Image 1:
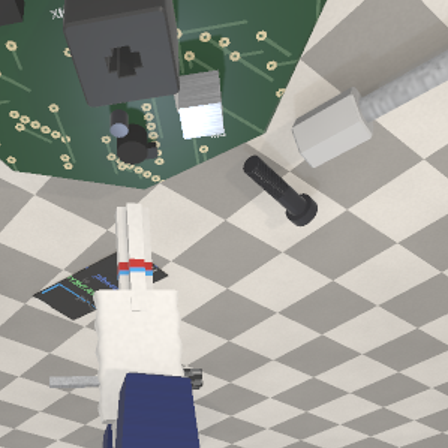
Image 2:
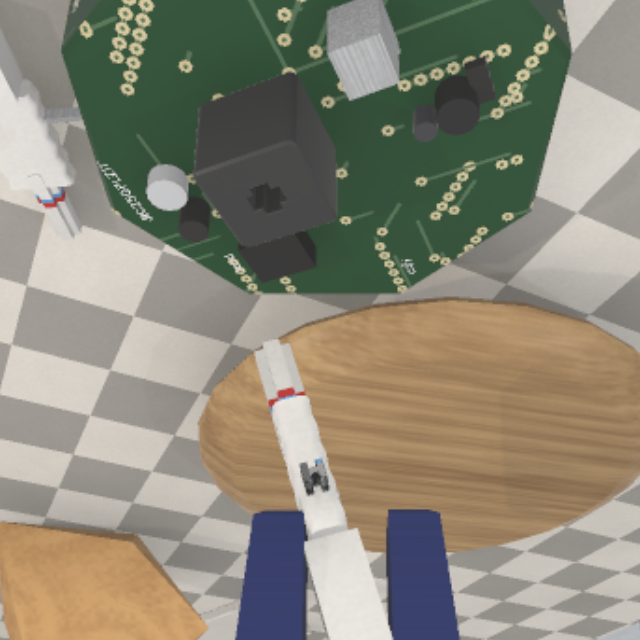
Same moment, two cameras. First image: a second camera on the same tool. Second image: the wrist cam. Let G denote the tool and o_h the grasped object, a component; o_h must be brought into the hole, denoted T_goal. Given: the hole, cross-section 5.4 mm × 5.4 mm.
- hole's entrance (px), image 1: (123, 62)
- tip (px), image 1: (131, 210)
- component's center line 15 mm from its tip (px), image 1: (136, 308)
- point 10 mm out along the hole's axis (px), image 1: (123, 107)
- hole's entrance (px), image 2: (266, 199)
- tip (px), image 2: (272, 352)
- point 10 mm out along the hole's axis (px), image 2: (264, 251)
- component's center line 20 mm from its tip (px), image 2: (308, 472)
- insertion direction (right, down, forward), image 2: [-0.01, -0.91, 0.42]
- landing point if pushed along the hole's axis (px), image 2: (278, 191)
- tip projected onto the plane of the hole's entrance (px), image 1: (131, 73)
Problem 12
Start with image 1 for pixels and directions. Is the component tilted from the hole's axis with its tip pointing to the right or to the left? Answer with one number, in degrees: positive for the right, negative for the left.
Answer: -3
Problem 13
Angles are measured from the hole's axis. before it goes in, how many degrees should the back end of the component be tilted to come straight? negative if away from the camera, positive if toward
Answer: +15°
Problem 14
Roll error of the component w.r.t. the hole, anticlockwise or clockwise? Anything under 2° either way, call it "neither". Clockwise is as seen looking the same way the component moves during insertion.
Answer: clockwise
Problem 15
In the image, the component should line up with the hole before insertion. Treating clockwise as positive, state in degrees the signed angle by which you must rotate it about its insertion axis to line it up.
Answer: -20°
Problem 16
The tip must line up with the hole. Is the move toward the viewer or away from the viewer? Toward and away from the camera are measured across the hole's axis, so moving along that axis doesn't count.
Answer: toward
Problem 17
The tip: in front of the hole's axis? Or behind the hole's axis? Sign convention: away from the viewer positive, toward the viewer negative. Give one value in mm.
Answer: 2
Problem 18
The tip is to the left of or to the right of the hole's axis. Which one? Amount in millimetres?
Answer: right, 1 mm
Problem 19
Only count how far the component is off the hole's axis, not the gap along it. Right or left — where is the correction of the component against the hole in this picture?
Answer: Left
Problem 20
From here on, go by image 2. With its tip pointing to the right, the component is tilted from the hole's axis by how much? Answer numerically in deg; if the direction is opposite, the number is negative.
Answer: -14
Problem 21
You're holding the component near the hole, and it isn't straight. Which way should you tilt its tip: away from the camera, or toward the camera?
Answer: toward
